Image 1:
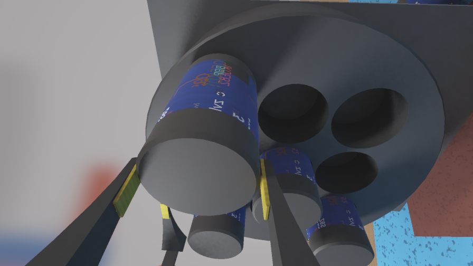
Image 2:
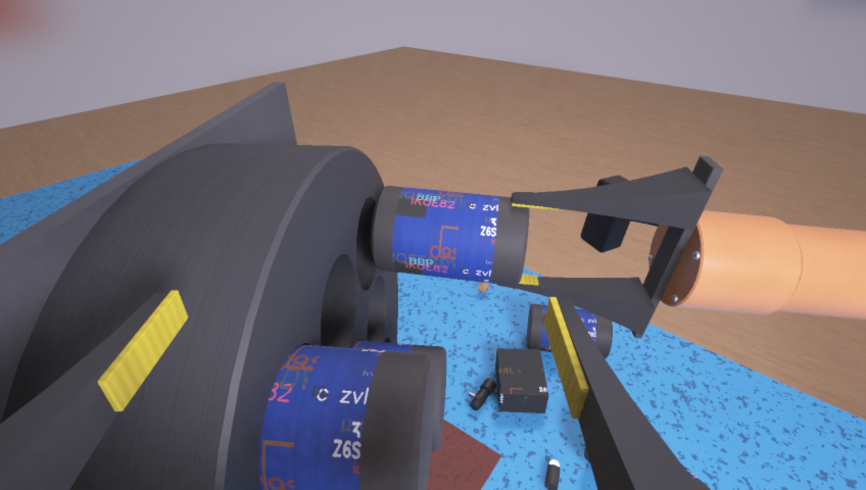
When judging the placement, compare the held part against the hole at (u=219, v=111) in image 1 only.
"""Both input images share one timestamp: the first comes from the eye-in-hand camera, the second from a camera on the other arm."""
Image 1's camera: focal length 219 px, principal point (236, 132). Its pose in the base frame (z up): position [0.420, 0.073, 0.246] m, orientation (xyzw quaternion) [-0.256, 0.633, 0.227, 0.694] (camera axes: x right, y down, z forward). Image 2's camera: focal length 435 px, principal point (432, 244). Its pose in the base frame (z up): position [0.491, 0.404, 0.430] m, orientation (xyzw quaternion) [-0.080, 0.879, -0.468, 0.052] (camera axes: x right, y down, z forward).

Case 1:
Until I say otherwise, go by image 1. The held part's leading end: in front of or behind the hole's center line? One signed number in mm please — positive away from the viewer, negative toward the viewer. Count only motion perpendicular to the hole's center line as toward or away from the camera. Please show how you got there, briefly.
Image 1: leading end at (220, 88), hole at (219, 111)
Image 2: leading end at (381, 227), hole at (369, 243)
Let g be the gap along the axis, d the offset away from image 1's camera, and s the offset to the right in image 1
s ≈ -5.5 mm
In image 1 it looks -18.1 mm out along the axis: 0.52 g + 0.85 d + 0.02 s = -18.1
In image 2 it looks 8.1 mm out along the axis: 0.97 g - 0.23 d + 0.07 s = 8.1
Solving: g = 3.3 mm, d = -23.2 mm
=> -23.2
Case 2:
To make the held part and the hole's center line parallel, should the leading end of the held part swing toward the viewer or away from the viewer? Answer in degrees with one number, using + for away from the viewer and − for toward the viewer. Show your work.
If it were straight, the held part would be seen about 26° from end-on
It's seen about 27° from end-on
Its tail end leans 27 - 26 = 1° away from the viewer, so its leading end points toward the viewer
=> 1
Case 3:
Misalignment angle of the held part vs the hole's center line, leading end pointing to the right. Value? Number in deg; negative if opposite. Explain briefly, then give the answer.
Leading end at (220, 88)
50 mm back along its center line: (211, 124)
If it were straight, that would be at (208, 121)
The difference has a component of 4.5 px to the right
At about 1.6 px/mm, that's 4.5 / 1.6 = 2.8 mm
Its tail end leans asin(2.8 / 50) = 3° that way, so its leading end points to the left
=> -3
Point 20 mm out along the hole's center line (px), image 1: (215, 124)
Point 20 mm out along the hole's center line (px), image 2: (399, 245)
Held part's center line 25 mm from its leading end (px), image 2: (417, 231)
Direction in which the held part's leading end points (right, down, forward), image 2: [-0.99, -0.11, 0.11]
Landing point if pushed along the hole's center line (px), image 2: (377, 227)
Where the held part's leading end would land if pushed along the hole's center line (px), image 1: (221, 87)
